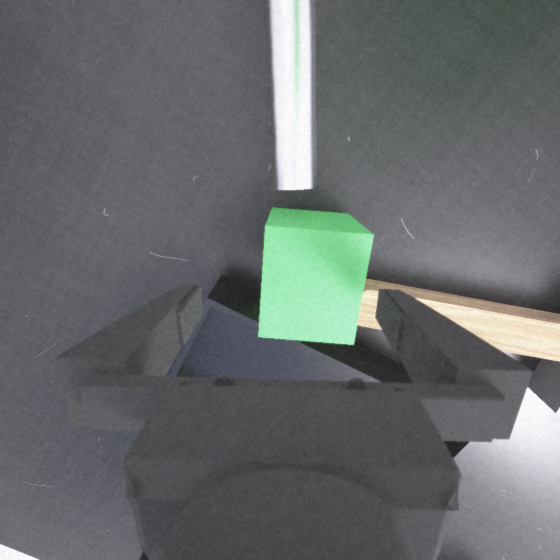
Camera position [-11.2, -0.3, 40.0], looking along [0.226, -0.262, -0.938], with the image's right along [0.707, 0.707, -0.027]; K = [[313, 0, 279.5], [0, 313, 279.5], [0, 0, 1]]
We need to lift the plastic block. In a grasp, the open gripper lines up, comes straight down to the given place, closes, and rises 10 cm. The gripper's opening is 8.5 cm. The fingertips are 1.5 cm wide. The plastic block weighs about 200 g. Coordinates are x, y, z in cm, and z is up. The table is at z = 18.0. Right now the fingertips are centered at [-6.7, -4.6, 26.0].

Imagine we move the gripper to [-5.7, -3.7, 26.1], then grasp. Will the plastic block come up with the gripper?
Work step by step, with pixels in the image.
Open fingertips: [231, 301] and [406, 305]
Their height above the table: 8.1 cm
Way in: clear.
Between the pads: nothing. They close 1.1 cm short of it.
Answer: No
